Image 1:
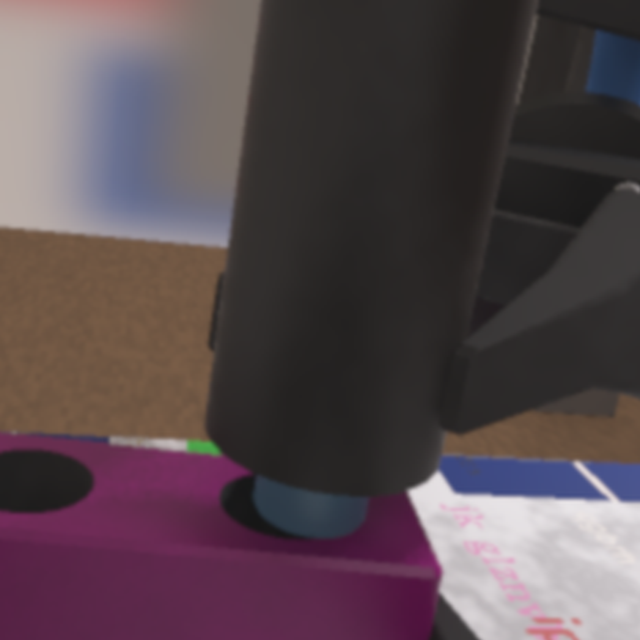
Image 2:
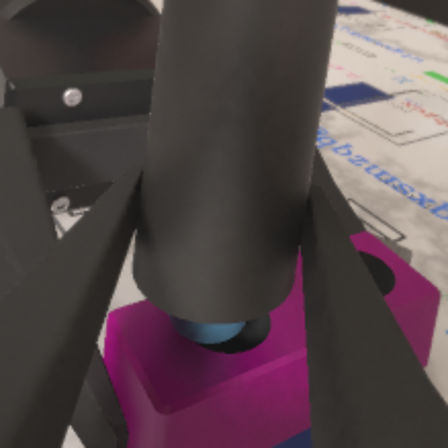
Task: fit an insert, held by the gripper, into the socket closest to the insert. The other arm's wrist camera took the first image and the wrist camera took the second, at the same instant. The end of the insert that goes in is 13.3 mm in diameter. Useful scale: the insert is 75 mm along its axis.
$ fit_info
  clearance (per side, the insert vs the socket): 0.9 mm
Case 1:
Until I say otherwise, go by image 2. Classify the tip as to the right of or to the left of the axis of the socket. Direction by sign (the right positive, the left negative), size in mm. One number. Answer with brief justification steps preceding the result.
Tip at [208, 315], socket at [227, 319]
Gap along the axis ≈ 0.7 mm
Pushed straight in, it lands at [207, 319]
Its miss has a component of 19.8 px to the left
Scale that way ≈ 5.87 px/mm
Offset = 19.8 / 5.87 = 3.4 mm
Final answer: -3.4
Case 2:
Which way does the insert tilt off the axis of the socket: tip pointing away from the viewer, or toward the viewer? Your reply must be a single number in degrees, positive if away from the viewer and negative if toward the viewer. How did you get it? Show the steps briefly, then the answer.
If it were straight, the insert would be seen about 52° from end-on
It's seen about 52° from end-on
Its rear end leans 52 - 52 = 0°
Final answer: 0
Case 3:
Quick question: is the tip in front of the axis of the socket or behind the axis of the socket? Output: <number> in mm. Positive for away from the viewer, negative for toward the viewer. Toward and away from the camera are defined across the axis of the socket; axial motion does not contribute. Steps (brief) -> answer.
Image 2: tip at [208, 315], socket at [227, 319]
Image 1: tip at [309, 508], socket at [281, 504]
Let g be the gap along the axis, d the offset away from image 2's camera, and s the offset to the right in image 2
s ≈ -3.4 mm
In image 2 it looks 0.2 mm out along the axis: 0.78 g + 0.62 d + 0.01 s = 0.2
In image 1 it looks 0.1 mm out along the axis: 0.87 g - 0.44 d + 0.2 s = 0.1
Solving: g = 0.7 mm, d = -0.5 mm
Final answer: -0.5
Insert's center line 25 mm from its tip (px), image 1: [343, 306]
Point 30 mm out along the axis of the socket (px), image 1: [321, 262]
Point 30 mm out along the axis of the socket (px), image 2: [250, 155]
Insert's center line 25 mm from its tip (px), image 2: [226, 178]
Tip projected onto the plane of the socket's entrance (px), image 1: [308, 513]
